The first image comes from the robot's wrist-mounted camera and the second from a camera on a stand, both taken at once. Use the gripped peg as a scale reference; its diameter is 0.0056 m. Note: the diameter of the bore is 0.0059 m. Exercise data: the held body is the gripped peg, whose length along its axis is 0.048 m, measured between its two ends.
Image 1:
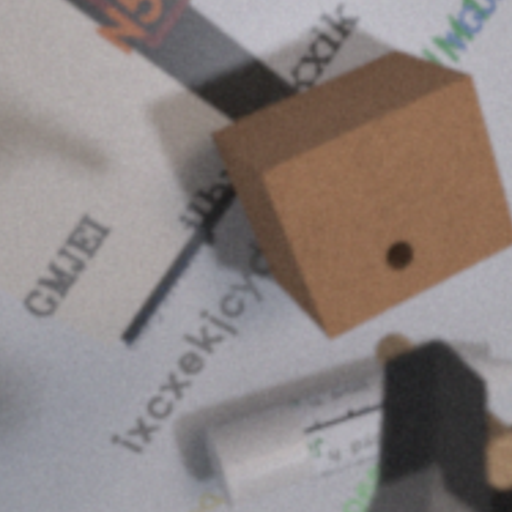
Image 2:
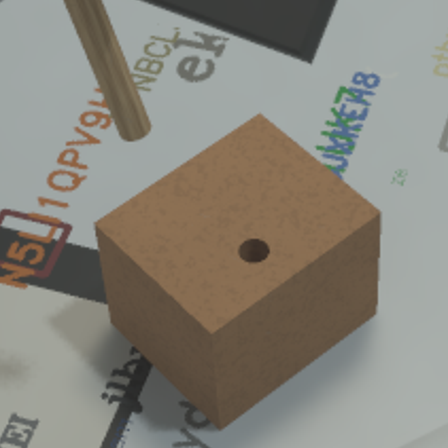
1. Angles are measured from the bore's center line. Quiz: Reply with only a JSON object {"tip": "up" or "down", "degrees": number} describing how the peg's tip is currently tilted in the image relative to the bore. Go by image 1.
{"tip": "down", "degrees": 10}
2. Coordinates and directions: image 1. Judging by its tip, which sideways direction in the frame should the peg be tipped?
Left
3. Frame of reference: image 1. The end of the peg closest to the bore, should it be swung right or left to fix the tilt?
It should be swung left.
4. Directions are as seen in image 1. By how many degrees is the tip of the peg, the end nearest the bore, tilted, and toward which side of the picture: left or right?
9° to the right
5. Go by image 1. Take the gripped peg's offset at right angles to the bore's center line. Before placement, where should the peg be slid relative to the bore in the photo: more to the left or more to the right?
It should be slid more to the right.
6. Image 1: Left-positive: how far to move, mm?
-19 mm
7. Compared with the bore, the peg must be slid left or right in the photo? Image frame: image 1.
Right
